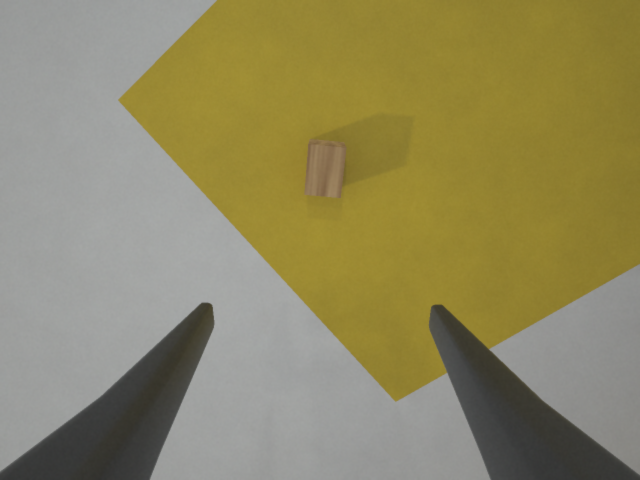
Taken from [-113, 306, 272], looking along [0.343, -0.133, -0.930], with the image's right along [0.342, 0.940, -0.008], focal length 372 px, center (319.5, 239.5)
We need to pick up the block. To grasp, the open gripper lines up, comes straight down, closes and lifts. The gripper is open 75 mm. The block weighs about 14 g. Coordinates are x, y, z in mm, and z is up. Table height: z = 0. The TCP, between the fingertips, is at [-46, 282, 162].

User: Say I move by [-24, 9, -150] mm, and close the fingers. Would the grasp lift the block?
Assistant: Yes.

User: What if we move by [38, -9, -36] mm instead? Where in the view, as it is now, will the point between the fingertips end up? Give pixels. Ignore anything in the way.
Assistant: [330, 343]

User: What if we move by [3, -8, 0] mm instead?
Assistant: [303, 329]

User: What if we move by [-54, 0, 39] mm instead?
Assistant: [228, 205]

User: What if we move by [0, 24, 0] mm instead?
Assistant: [388, 294]

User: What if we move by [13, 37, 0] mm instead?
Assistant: [436, 314]

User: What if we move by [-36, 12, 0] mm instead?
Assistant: [317, 211]

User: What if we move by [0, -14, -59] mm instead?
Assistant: [295, 256]

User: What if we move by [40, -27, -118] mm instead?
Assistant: [304, 278]
